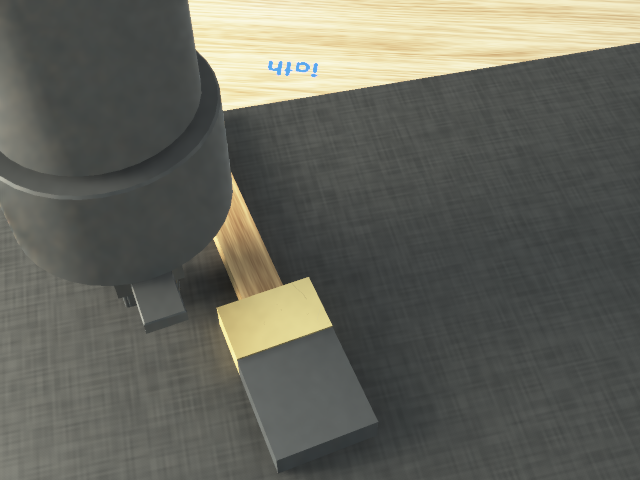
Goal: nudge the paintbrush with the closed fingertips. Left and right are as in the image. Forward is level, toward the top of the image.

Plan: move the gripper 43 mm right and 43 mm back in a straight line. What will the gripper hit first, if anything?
The paintbrush
